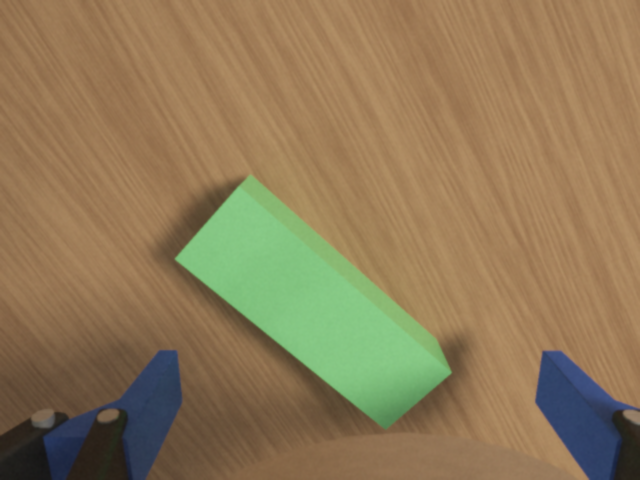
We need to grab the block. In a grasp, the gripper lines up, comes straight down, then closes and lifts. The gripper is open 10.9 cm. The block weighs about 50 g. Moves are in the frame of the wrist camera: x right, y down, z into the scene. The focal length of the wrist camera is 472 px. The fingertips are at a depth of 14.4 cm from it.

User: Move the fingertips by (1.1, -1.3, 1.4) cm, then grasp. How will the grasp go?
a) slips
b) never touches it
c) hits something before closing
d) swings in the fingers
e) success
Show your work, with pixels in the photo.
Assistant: Open fingertips: (225, 324) and (551, 324)
Their height above the table: 1.0 cm
Way in: clear.
The fingers overlap it by 1.2 cm from their tips.
Width at the pads: 5.5 cm
Once gripped, the pads press on it head-on.
Weight: about 50 g
Center of mass: (318, 303), 1.2 cm horizontally from the middle of where it's gripped
The pads can hold that.
Answer: e

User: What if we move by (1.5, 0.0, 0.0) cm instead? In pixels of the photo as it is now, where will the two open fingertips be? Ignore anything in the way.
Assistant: (230, 376) and (589, 377)

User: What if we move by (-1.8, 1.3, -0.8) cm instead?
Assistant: (109, 429) and (488, 430)

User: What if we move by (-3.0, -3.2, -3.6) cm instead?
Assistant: (5, 282) and (480, 281)
